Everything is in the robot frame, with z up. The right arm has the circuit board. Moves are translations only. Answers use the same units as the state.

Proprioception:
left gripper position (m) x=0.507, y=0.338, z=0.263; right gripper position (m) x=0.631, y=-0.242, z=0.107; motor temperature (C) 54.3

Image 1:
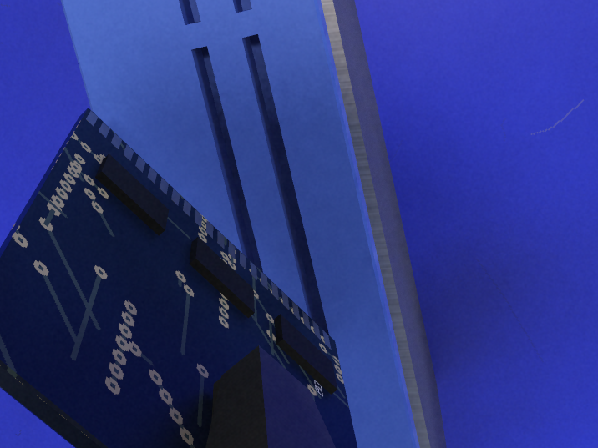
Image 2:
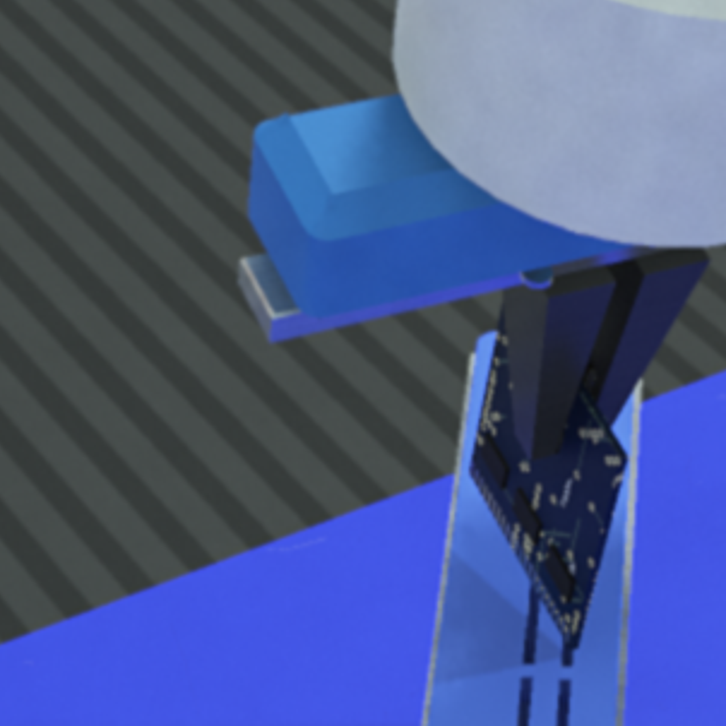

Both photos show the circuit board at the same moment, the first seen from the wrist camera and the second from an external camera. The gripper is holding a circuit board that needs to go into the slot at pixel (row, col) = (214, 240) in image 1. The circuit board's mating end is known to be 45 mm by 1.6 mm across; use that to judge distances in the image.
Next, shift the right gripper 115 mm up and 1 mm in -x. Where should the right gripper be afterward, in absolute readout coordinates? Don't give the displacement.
x=0.630, y=-0.242, z=0.222
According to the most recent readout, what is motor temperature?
54.3 C
